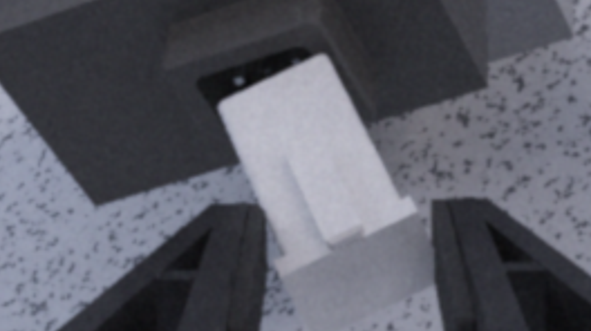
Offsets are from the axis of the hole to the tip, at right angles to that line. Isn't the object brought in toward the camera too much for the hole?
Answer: Yes
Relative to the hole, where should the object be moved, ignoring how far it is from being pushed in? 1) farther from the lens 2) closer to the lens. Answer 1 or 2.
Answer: 1
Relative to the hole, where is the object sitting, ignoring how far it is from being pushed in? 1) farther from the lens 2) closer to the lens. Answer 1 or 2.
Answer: 2
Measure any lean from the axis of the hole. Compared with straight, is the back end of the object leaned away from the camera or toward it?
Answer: Toward the camera
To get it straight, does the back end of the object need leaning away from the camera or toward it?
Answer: Away from the camera
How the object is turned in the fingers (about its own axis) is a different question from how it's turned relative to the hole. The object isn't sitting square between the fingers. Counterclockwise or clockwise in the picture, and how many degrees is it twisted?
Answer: Counterclockwise, 18°
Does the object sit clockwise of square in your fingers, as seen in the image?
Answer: No
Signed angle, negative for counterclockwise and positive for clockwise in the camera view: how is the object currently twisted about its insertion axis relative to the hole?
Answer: 6°
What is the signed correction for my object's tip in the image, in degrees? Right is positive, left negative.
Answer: 19°
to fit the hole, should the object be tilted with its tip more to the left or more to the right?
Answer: right
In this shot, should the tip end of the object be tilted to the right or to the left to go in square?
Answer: It should be tilted to the right.
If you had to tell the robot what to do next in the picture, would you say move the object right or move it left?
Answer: I'd say move it left.
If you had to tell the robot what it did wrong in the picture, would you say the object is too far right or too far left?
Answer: I'd say it's too far right.
